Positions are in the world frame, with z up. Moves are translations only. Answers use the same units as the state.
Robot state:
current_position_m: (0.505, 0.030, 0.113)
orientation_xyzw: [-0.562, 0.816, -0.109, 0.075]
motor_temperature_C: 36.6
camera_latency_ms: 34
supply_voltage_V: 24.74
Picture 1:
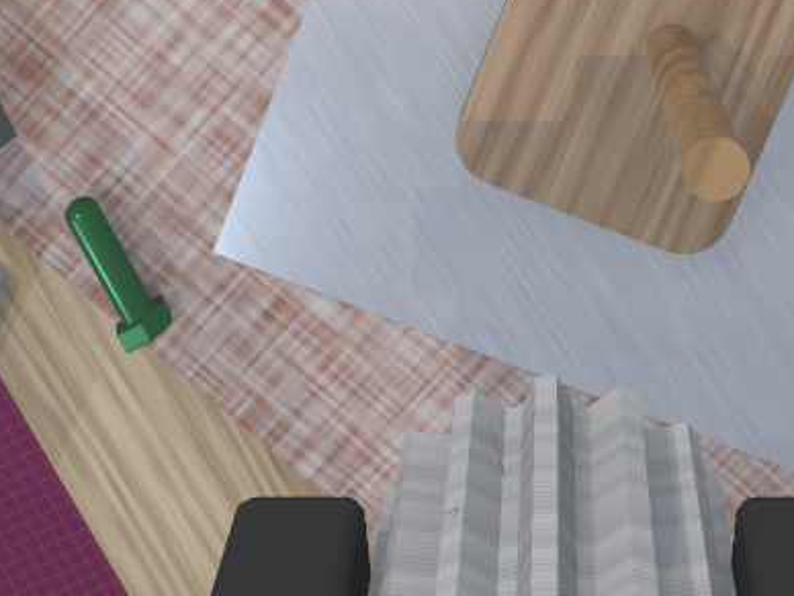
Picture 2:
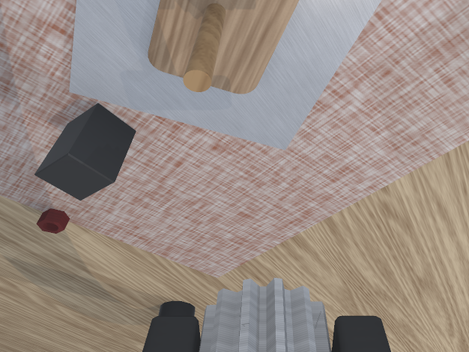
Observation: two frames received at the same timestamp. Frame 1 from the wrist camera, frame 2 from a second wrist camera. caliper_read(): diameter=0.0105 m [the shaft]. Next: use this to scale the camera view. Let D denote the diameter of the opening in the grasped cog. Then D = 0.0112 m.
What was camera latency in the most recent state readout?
34 ms
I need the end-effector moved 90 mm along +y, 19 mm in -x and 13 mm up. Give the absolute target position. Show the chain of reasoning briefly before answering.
Now at (0.505, 0.030, 0.113)
Move by (-0.019, 0.090, 0.013)
x: 0.505 - 0.019 = 0.486
y: 0.030 + 0.090 = 0.120
z: 0.113 + 0.013 = 0.126
Final answer: (0.486, 0.120, 0.126)
